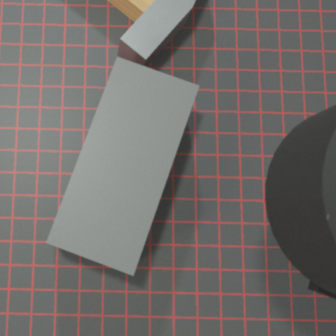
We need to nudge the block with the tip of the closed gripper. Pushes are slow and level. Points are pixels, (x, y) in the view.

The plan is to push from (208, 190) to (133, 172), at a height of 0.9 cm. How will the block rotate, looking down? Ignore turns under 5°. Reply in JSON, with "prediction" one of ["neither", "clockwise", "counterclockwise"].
{"prediction": "neither"}
